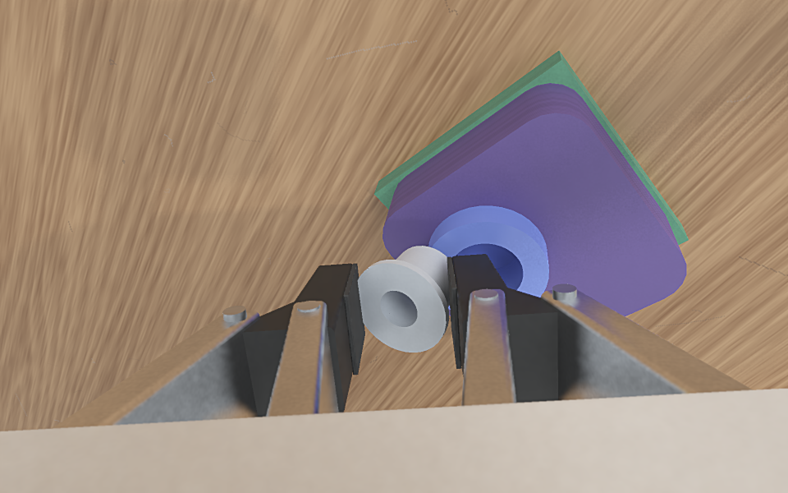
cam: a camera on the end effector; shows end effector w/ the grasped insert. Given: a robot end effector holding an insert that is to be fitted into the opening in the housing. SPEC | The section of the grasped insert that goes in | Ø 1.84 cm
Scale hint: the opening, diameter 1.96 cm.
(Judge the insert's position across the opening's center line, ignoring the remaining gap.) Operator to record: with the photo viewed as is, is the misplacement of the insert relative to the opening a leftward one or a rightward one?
Leftward

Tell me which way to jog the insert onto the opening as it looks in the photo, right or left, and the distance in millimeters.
Right, 15 millimeters

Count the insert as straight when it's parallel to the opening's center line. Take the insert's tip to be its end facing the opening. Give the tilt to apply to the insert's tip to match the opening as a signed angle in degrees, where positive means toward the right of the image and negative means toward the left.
-18.6°

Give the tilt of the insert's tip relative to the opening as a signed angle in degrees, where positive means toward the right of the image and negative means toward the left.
+18.6°

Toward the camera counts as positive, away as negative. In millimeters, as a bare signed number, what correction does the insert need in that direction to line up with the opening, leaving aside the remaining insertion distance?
1

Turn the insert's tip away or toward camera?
toward

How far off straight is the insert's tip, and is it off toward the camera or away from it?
6.3°, away from the camera
